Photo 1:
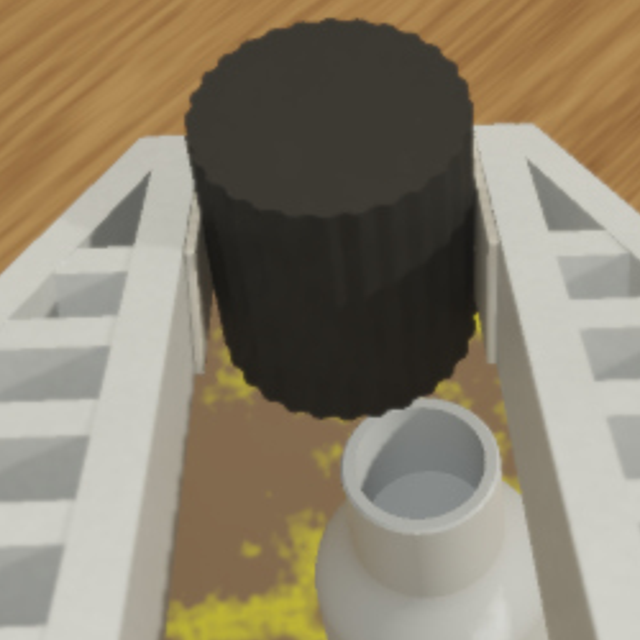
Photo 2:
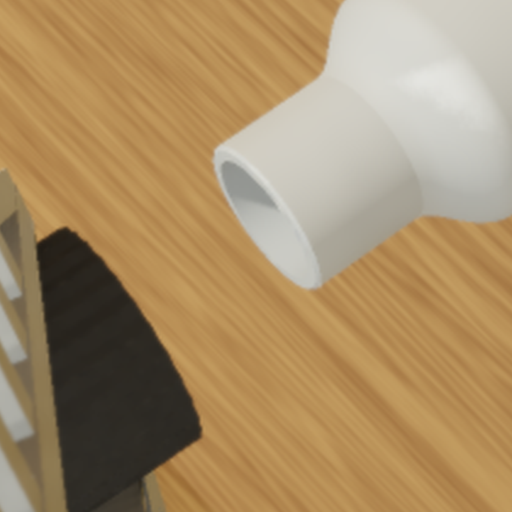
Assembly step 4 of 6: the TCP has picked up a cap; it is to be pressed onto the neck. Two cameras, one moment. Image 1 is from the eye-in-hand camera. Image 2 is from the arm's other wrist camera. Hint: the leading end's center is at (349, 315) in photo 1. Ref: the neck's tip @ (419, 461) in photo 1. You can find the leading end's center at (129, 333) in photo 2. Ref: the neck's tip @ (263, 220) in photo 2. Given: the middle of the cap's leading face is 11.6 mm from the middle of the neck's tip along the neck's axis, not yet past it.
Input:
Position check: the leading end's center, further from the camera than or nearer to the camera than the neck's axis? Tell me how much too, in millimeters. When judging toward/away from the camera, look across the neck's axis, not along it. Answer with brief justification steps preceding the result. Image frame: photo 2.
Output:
Photo 2: leading end at (129, 333), neck at (263, 220)
Photo 1: leading end at (349, 315), neck at (419, 461)
Let g be the gap along the axis, d the offset away from photo 2's camera, and s the offset downward in photo 2
s ≈ 1.2 mm
In photo 2 it looks 12.9 mm out along the axis: 0.97 g + 0.26 d = 12.9
In photo 1 it looks 11.1 mm out along the axis: 0.57 g + 0.75 d - 0.34 s = 11.1
Solving: g = 11.5 mm, d = 6.6 mm
Final answer: 6.6 mm further
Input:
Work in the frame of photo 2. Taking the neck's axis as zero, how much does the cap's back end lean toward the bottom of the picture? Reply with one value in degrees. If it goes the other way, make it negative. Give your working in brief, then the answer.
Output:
Leading end at (129, 333)
10 mm back along its center line: (17, 406)
If it were straight, that would be at (18, 409)
The difference has a component of 3.8 px toward the top of the picture
At about 13.61 px/mm, that's 3.8 / 13.61 = 0.3 mm
Its back end leans asin(0.3 / 10) = 2° that way, so its leading end points toward the bottom of the picture
Final answer: -2
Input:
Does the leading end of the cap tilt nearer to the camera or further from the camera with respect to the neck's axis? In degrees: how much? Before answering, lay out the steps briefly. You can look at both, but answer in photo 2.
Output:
If it were straight, the cap would be seen about 82° from end-on
It's seen about 80° from end-on
Its back end leans 82 - 80 = 2° nearer to the camera, so its leading end points further from the camera
Final answer: 2 deg further
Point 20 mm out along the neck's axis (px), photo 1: (398, 291)
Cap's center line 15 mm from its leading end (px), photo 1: (334, 173)
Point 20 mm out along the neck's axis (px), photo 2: (32, 379)
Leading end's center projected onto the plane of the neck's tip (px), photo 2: (254, 246)
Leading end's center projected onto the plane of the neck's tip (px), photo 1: (364, 409)
